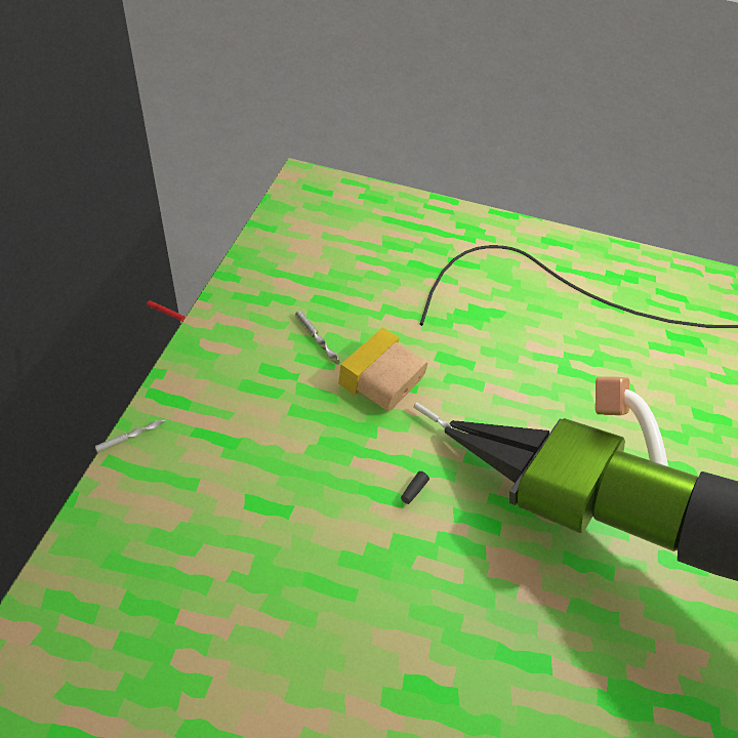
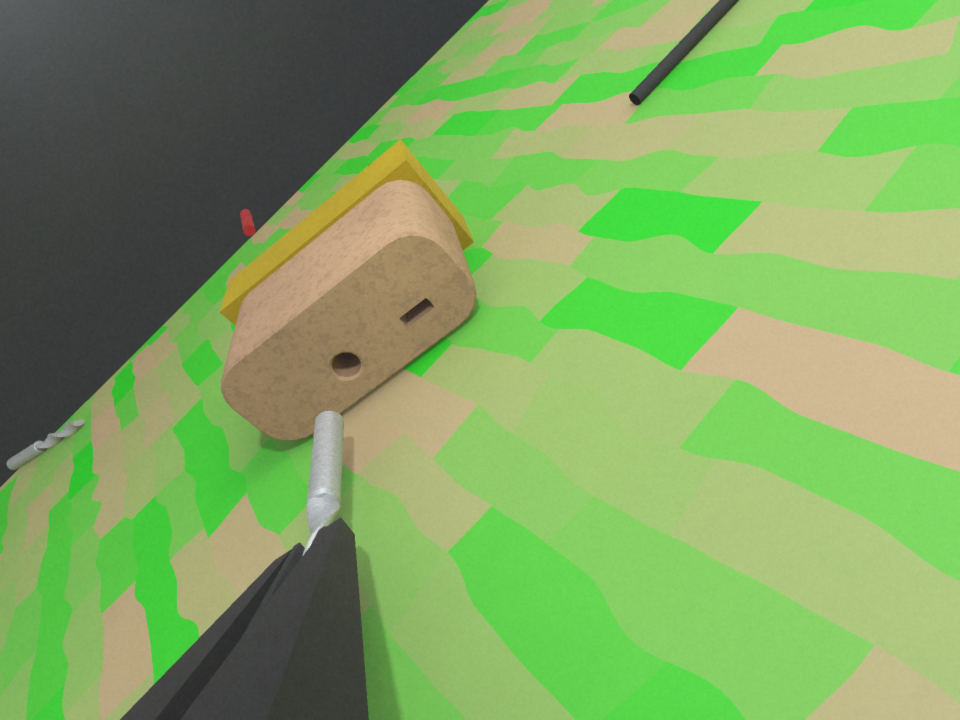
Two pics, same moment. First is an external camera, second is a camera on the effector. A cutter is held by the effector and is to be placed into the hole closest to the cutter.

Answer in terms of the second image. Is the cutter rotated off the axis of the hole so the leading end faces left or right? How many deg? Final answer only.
right, 1°
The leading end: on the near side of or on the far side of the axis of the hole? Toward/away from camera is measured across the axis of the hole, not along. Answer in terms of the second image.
far side
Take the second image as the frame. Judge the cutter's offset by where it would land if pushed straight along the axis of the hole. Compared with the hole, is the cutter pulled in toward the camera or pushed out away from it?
Pushed out
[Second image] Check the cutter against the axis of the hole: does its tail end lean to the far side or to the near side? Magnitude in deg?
near side, 1°
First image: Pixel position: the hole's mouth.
(405, 391)
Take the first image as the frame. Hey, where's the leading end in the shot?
(415, 404)
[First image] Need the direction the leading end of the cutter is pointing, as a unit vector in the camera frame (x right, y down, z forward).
[-0.79, -0.52, 0.34]
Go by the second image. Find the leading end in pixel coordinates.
(329, 420)
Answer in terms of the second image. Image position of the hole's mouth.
(346, 366)
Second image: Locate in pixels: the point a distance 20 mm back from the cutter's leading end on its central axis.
(325, 473)
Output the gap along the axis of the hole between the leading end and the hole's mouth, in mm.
18 mm
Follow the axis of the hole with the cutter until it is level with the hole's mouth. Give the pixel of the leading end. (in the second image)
(330, 382)
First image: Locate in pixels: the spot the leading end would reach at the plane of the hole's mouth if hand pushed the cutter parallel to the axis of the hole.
(401, 395)
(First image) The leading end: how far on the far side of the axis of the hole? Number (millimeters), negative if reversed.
-3
